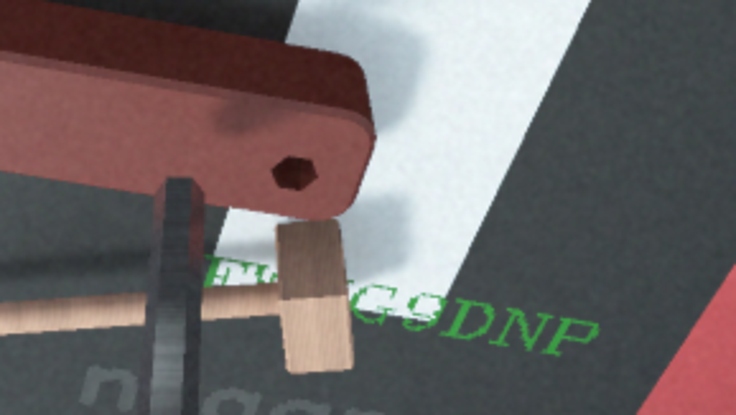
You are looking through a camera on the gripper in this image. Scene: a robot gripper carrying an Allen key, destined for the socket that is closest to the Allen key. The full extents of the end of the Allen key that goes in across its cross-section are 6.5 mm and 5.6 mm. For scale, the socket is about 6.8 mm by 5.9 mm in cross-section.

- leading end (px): (180, 191)
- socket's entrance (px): (294, 173)
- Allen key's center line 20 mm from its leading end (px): (173, 308)
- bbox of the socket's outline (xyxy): [271, 156, 317, 190]
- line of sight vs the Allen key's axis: 42°
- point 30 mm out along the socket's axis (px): (309, 343)
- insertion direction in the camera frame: [0.02, -0.54, 0.84]
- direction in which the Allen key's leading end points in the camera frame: [0.04, -0.54, 0.84]
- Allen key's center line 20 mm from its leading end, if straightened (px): (176, 309)
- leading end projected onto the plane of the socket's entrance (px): (181, 141)
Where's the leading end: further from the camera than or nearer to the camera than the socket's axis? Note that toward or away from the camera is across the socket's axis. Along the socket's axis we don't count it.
nearer
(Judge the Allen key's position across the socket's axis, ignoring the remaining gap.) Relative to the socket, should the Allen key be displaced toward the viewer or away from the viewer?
Away from the viewer
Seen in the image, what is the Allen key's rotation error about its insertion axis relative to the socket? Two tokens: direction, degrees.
anticlockwise 13
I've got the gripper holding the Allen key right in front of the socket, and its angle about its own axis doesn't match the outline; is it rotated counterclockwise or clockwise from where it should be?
It's rotated 13° counterclockwise from where it should be.
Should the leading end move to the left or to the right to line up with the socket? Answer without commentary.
right
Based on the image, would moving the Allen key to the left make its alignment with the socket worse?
Yes
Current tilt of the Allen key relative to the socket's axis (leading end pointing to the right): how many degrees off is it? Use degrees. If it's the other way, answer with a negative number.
1
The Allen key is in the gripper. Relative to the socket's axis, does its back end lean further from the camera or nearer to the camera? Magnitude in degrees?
0°
